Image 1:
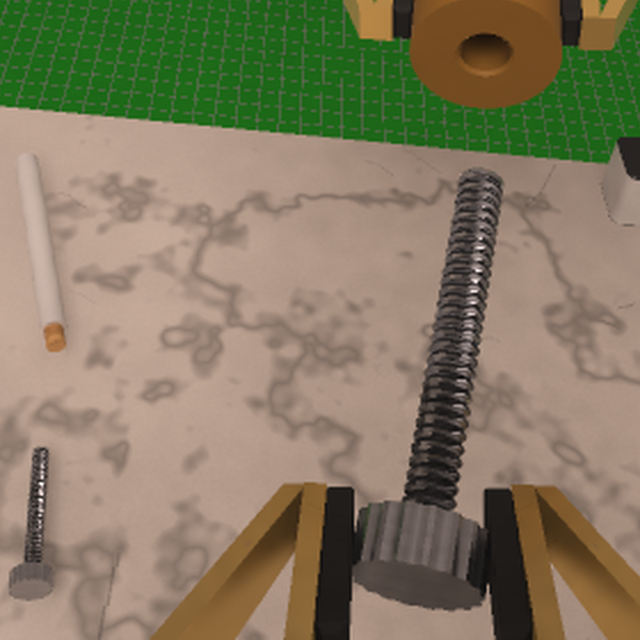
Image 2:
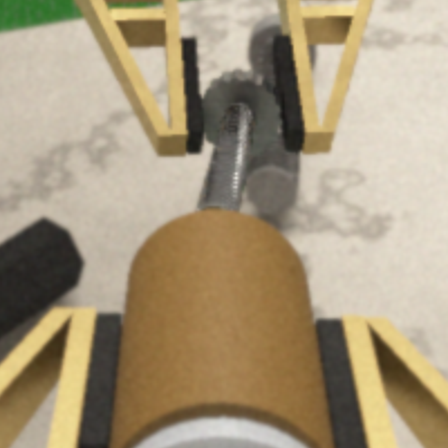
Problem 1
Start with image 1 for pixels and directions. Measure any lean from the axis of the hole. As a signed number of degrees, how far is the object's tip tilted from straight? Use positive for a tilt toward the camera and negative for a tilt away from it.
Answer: +7°
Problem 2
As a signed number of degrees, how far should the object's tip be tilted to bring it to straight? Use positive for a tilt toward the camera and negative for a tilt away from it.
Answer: -7°
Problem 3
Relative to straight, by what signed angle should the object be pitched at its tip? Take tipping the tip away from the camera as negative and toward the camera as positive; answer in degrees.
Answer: -7°
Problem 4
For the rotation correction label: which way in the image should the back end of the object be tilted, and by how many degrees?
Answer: Right, 7°
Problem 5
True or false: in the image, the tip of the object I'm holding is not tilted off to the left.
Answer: True
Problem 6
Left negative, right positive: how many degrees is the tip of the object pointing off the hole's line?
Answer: 7°
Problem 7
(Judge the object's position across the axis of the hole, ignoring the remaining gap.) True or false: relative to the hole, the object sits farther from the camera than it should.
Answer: True
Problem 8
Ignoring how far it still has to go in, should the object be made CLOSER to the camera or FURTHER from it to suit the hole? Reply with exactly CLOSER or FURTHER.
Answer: CLOSER
